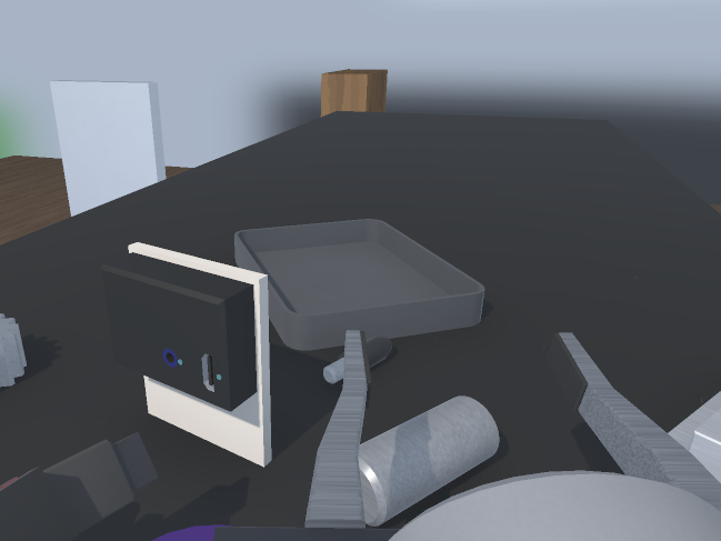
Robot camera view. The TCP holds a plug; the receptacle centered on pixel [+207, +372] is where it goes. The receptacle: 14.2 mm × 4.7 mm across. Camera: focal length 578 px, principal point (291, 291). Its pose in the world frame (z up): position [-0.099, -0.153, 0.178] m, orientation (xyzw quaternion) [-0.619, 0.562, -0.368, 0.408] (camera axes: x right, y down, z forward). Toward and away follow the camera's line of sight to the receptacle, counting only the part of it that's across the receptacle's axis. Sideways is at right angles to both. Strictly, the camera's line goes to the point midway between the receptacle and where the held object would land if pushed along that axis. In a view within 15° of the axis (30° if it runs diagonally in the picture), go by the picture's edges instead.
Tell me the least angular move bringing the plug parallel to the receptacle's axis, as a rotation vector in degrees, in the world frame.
[0, 0, 10]

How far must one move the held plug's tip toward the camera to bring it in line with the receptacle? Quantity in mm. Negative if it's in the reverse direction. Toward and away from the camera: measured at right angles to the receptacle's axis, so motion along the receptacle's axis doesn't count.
-3

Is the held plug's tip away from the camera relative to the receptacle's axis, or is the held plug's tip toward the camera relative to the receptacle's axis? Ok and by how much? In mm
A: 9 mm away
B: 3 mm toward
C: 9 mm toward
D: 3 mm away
B

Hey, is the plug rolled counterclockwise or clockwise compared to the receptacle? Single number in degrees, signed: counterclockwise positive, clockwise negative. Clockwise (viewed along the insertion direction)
37
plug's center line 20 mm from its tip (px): (80, 490)
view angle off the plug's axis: 68°
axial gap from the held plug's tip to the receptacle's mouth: 37 mm

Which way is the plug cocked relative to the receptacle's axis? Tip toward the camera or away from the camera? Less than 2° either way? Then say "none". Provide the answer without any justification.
toward

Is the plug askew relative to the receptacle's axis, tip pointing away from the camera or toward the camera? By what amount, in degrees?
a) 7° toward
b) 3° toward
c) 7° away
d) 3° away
a

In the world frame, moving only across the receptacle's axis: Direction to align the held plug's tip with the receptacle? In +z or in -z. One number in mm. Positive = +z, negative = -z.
6

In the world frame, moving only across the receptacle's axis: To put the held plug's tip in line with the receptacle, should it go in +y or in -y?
+y
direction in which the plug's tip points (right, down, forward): [0.70, -0.29, 0.66]
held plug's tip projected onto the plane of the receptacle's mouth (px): (229, 394)

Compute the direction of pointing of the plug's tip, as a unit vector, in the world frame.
[0.78, -0.62, 0.00]

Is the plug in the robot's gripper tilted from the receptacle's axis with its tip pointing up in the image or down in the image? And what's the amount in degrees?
down, 7°

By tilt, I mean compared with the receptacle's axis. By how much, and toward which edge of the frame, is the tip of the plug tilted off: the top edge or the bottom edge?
7° toward the bottom edge

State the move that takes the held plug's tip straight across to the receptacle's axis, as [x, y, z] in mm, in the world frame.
[4.3, 8.0, 5.6]
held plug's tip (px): (145, 455)
